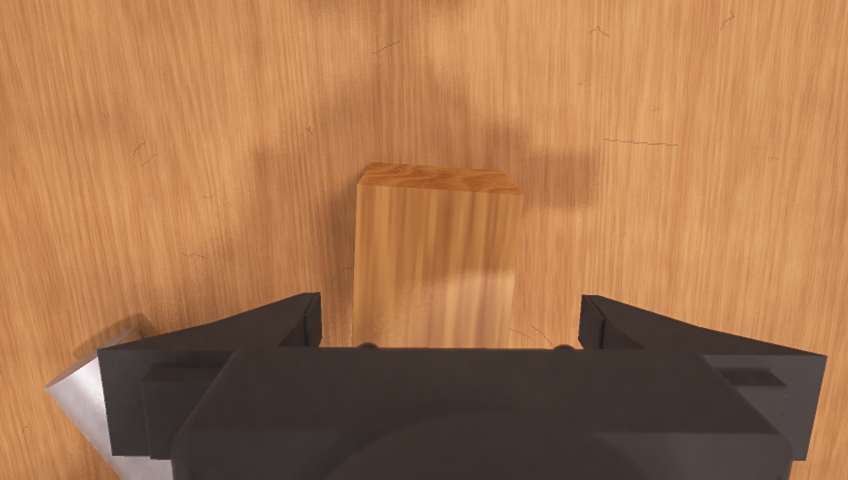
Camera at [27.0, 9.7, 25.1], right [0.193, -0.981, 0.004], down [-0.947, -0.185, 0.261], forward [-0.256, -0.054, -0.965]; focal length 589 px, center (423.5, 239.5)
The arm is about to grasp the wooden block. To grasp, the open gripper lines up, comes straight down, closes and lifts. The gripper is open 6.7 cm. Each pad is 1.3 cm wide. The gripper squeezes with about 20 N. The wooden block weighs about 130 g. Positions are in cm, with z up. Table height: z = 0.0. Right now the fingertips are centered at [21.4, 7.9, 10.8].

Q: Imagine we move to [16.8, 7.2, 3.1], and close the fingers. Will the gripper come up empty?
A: No
